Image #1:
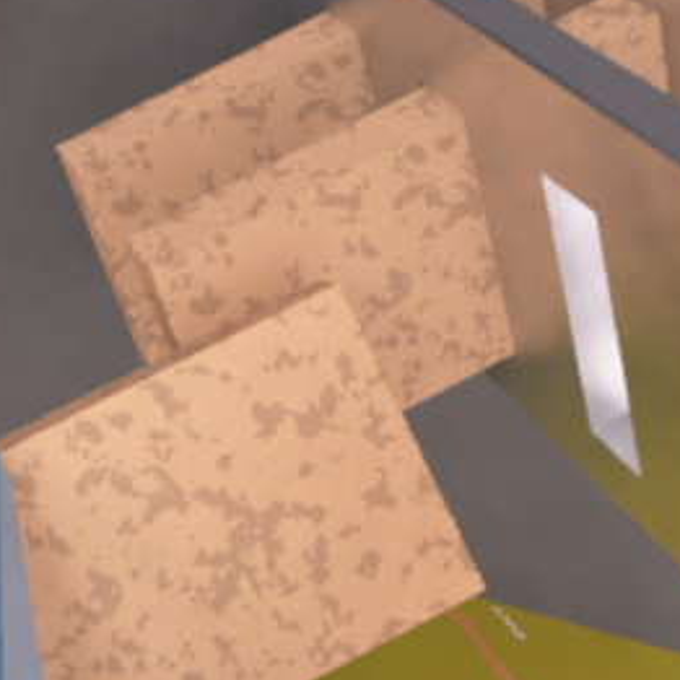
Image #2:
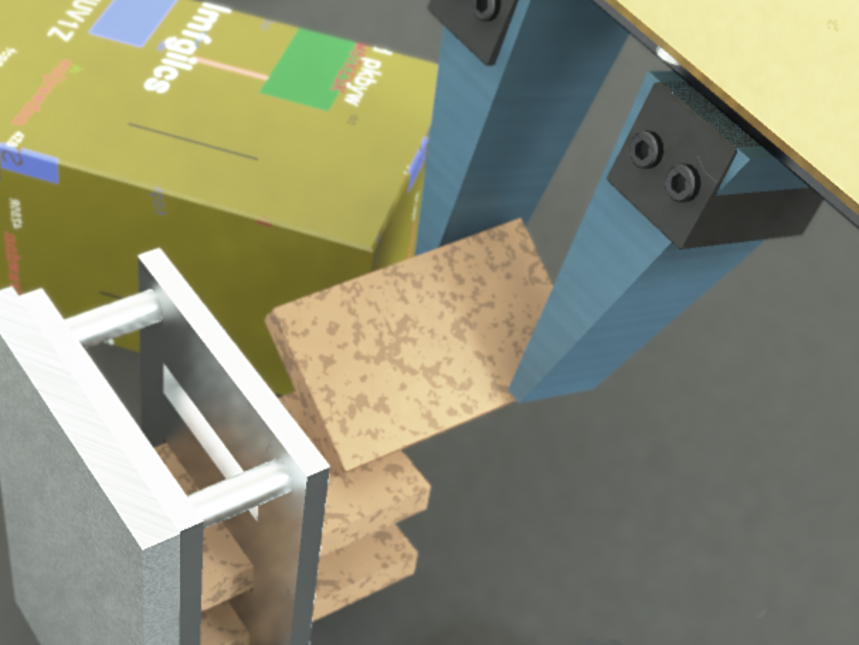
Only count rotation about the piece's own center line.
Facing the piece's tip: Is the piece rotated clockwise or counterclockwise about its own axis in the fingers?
Clockwise

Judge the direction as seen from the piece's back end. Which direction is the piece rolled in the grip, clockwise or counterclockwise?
Counterclockwise

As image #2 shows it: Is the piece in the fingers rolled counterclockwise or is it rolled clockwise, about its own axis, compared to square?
Clockwise

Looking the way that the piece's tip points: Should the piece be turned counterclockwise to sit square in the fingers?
No
